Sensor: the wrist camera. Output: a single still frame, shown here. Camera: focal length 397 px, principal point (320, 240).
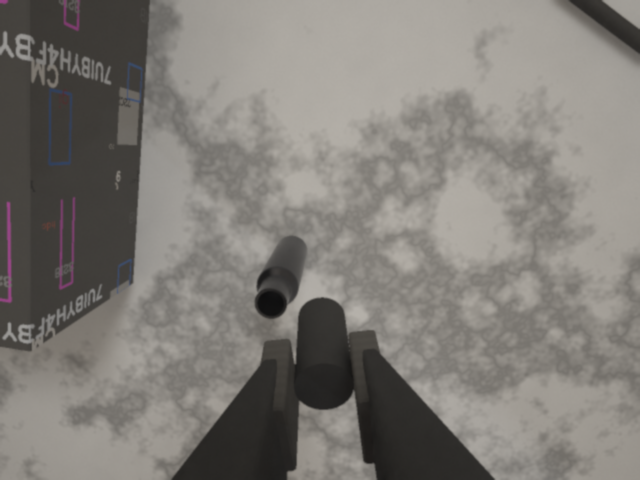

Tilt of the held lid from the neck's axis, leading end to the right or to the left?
Left

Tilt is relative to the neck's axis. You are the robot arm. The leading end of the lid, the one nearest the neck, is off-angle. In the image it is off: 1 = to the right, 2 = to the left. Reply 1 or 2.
2

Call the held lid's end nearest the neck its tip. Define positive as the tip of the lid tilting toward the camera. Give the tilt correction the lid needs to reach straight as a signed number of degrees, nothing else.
-10

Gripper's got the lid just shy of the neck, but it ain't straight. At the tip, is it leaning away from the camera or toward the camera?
Toward

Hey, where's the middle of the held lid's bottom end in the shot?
(321, 316)

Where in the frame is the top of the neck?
(270, 303)

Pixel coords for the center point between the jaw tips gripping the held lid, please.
(323, 363)

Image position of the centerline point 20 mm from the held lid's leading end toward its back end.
(323, 357)

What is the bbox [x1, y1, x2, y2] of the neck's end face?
[254, 288, 287, 319]

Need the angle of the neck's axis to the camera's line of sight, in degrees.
23

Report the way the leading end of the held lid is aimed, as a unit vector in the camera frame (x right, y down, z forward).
[-0.02, -0.39, 0.92]

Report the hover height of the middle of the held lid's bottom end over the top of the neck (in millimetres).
1.5

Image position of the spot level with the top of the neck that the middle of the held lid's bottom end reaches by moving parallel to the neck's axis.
(321, 315)
